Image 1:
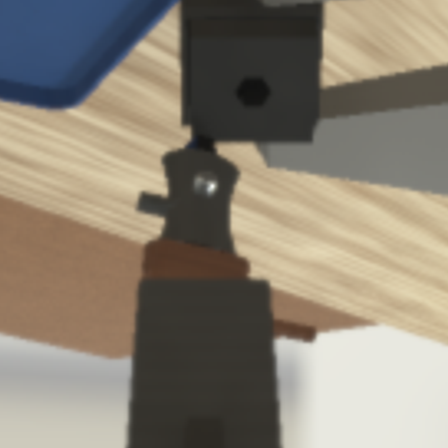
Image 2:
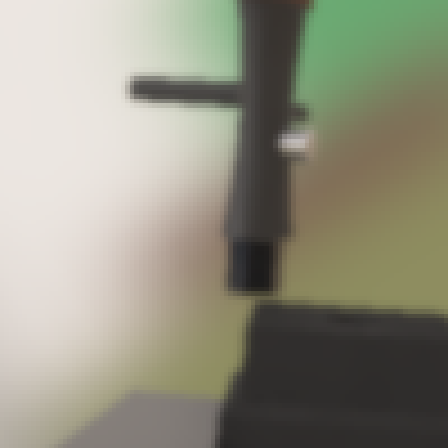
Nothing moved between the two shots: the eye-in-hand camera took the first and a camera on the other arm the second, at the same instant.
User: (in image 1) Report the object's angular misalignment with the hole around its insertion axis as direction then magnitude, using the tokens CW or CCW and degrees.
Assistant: CW 16
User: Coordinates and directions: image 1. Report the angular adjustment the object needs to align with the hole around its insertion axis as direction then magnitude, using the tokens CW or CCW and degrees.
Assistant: CCW 16
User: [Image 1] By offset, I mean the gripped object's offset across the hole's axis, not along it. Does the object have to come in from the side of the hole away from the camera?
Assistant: Yes
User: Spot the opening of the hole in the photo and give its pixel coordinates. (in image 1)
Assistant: (253, 92)
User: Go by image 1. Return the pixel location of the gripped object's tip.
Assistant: (201, 147)
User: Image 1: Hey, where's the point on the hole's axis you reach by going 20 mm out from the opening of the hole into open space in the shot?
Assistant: (259, 170)
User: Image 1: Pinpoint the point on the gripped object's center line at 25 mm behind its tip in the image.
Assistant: (197, 255)
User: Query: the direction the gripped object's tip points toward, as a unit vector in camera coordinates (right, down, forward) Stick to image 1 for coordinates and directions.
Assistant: [0.02, -0.60, 0.80]
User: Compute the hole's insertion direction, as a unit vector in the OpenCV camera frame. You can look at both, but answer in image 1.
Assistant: [0.00, -0.59, 0.81]
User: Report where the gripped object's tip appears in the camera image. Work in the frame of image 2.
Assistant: (253, 293)
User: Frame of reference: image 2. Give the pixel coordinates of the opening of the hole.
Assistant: (353, 319)
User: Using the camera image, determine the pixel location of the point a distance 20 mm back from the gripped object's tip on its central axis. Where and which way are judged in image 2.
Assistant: (269, 70)
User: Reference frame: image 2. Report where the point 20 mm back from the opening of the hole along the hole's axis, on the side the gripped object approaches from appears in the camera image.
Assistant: (372, 83)
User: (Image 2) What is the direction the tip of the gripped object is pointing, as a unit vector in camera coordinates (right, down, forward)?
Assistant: [-0.07, 0.99, -0.14]
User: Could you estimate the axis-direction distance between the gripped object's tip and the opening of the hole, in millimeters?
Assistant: 0.7 mm
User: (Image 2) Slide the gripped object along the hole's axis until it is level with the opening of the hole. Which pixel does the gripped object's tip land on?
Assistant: (252, 300)
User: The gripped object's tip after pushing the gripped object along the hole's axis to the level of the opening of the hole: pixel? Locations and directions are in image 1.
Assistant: (201, 144)
